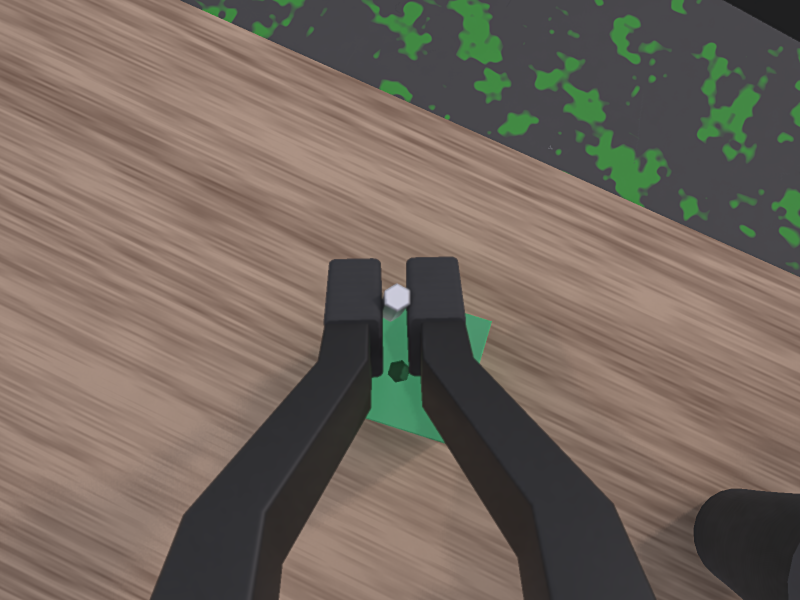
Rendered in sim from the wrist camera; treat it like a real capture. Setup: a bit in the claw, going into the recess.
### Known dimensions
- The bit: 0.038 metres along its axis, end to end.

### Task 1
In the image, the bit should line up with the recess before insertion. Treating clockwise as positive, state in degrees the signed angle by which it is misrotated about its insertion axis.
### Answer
-19°

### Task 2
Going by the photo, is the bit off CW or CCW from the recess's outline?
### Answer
It's off 19° CCW.

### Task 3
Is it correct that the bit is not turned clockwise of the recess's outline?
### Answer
Yes

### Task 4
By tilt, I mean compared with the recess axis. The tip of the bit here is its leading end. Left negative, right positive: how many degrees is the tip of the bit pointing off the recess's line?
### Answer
-2°

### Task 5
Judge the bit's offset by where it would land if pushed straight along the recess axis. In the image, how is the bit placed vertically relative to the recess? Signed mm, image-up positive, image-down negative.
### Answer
+15.1 mm

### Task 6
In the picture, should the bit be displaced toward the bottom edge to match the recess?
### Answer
Yes

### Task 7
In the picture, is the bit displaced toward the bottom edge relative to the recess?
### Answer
No

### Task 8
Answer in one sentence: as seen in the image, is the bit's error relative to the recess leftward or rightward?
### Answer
Its error is leftward.

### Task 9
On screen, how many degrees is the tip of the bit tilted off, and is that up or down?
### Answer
3°, up
